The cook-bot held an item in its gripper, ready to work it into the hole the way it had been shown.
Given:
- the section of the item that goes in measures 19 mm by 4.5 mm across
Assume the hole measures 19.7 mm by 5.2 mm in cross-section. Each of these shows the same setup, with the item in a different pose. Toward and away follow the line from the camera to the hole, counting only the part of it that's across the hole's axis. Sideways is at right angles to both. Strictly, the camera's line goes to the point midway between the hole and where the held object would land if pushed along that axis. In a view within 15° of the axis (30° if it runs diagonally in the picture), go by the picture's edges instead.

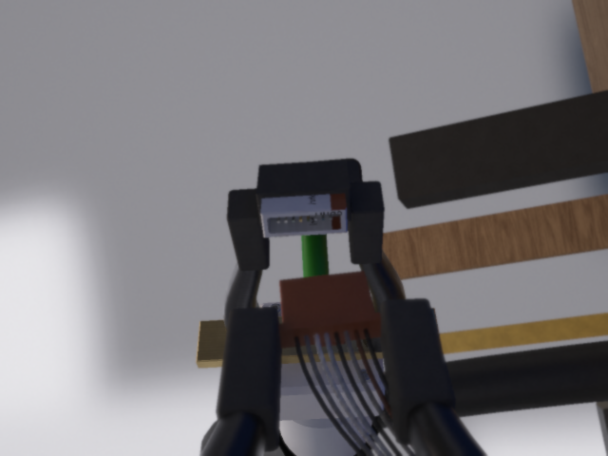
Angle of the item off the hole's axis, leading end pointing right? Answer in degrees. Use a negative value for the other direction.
-4
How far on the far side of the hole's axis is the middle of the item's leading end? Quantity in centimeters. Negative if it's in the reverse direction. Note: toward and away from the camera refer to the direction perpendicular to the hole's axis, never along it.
-0.43
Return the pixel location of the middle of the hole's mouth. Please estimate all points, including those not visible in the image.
[304, 223]
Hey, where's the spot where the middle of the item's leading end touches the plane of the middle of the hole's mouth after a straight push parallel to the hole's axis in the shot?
[318, 209]
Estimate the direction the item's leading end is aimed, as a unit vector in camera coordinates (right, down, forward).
[-0.09, -0.57, 0.81]

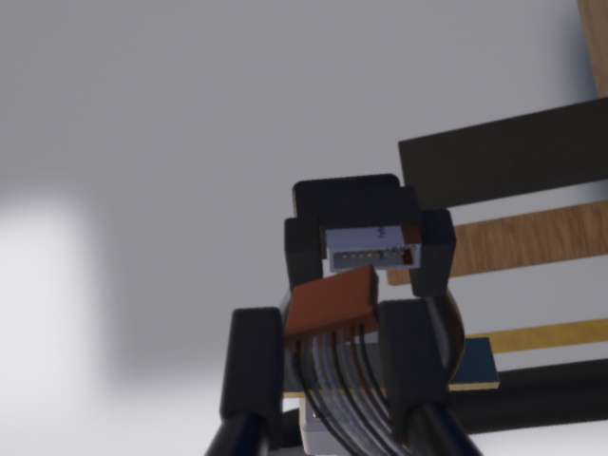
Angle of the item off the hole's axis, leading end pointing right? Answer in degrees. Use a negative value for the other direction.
7
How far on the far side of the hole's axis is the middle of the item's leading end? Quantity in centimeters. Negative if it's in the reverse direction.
-0.47
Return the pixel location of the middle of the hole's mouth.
[374, 258]
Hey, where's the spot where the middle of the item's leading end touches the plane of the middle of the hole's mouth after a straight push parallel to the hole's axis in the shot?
[333, 247]
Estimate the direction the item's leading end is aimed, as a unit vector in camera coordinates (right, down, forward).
[0.12, -0.58, 0.81]

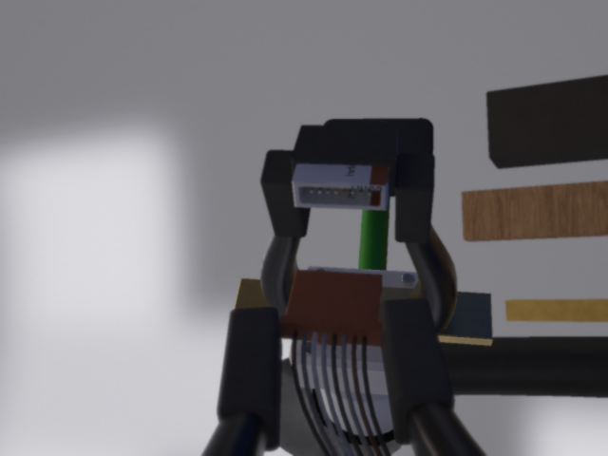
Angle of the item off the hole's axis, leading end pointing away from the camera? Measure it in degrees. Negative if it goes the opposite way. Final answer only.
0
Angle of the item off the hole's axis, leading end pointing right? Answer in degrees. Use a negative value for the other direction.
0
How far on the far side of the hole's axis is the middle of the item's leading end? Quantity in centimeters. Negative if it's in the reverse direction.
0.66
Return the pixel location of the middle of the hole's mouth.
[339, 196]
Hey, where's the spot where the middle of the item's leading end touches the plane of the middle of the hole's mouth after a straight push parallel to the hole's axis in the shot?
[348, 219]
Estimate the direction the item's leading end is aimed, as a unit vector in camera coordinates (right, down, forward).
[0.16, -0.64, 0.75]

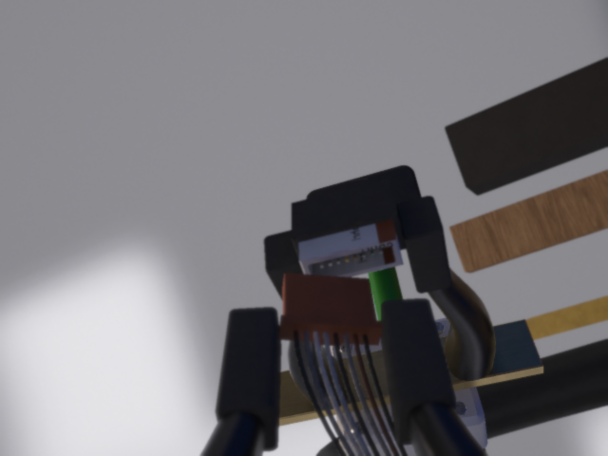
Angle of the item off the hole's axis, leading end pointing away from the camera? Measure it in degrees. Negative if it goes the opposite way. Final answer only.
0
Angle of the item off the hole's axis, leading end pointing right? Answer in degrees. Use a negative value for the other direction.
-1
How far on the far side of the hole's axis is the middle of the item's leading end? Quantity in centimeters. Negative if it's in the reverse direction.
0.10
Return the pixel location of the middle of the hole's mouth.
[351, 263]
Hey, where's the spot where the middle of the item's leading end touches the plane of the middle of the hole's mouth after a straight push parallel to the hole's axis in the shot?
[325, 269]
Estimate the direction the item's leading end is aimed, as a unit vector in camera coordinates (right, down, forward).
[-0.03, -0.57, 0.82]

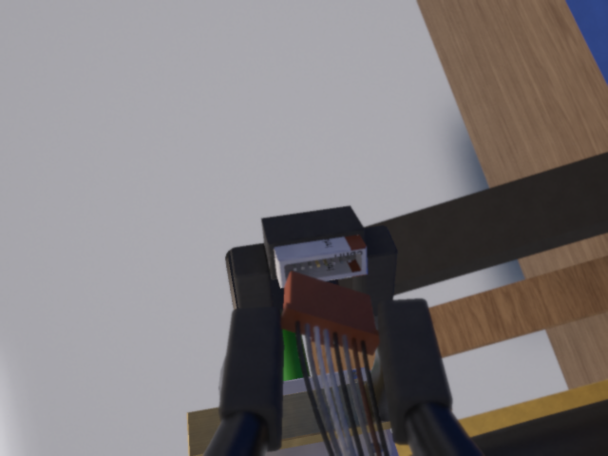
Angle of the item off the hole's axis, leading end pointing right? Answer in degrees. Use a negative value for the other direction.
9
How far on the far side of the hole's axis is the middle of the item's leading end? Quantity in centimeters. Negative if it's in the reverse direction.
-0.34
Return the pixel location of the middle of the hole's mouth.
[323, 268]
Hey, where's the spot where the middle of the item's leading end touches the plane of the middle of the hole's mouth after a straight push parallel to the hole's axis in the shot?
[314, 258]
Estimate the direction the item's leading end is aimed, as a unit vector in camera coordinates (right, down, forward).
[0.00, -0.43, 0.90]

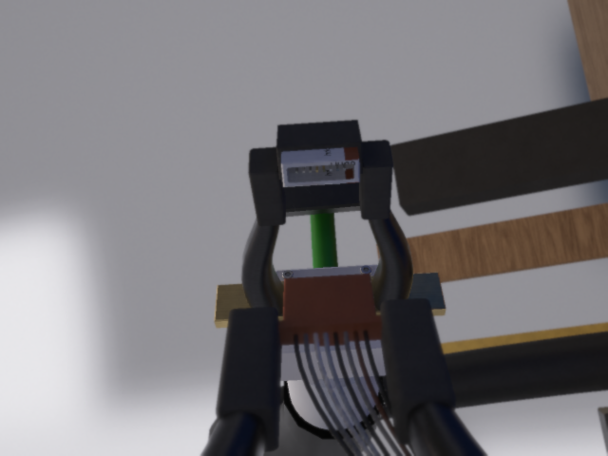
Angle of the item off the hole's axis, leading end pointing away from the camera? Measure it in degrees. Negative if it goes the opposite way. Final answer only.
0
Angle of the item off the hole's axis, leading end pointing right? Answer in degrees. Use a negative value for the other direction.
0
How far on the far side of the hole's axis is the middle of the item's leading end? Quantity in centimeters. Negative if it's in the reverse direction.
0.00
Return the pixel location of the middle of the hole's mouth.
[320, 173]
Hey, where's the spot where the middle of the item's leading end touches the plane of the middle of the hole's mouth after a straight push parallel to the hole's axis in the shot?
[320, 173]
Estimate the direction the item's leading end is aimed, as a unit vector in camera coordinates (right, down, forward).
[-0.01, -0.56, 0.83]

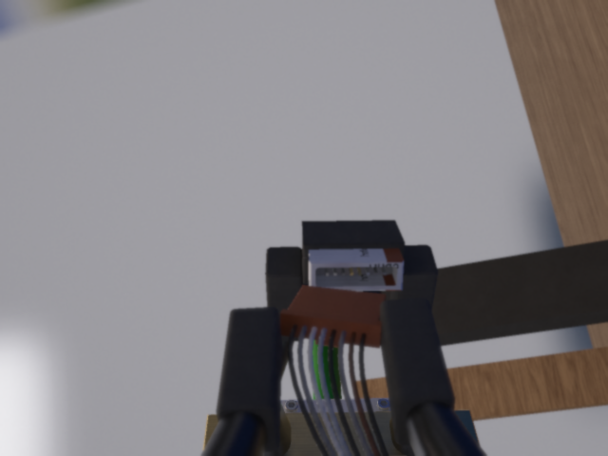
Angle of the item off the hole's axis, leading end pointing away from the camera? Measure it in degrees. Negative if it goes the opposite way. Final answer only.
7
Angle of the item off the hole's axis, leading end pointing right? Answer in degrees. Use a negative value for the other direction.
14
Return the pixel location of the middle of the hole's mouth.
[356, 276]
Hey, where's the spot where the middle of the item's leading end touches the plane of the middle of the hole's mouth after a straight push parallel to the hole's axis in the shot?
[340, 277]
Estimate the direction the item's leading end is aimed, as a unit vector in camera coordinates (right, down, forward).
[0.24, -0.30, 0.93]

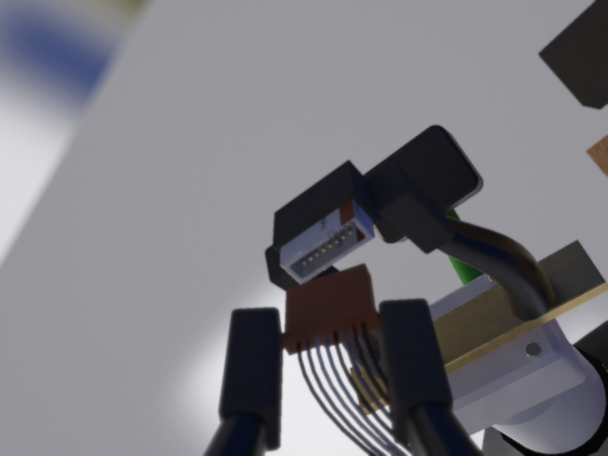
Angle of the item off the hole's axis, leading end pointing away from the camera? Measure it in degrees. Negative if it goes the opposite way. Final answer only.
0
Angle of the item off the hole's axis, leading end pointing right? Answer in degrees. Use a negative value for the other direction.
1
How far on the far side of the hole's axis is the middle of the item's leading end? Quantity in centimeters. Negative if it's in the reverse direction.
0.01
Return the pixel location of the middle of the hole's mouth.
[327, 252]
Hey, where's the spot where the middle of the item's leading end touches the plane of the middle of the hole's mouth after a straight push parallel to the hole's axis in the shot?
[326, 252]
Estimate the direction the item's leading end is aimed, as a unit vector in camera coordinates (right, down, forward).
[0.00, -0.57, 0.82]
